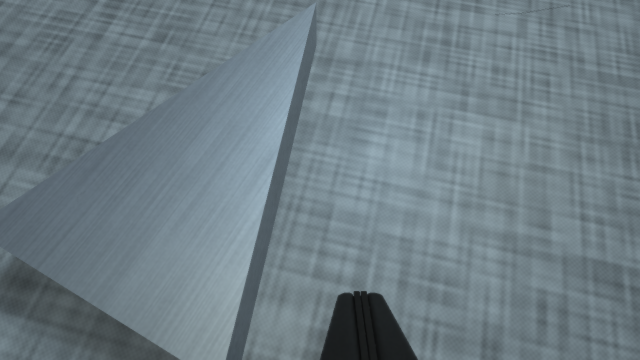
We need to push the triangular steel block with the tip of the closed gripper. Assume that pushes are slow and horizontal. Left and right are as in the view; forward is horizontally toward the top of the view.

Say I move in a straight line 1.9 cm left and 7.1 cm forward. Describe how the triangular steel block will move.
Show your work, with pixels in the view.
The push goes from (359, 302) to (289, 75).
In the view, it goes mostly up.
The center of mass is at (193, 188). Projected to the push's height, it's at (196, 194).
The push's line passes right of the center of mass.
Pushing up, right of the center of mass, turns it counterclockwise.
Answer: It slides, and turns counterclockwise by about 15° (seen from above).

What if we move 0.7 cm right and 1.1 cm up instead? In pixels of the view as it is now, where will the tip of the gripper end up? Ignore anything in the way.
(397, 292)
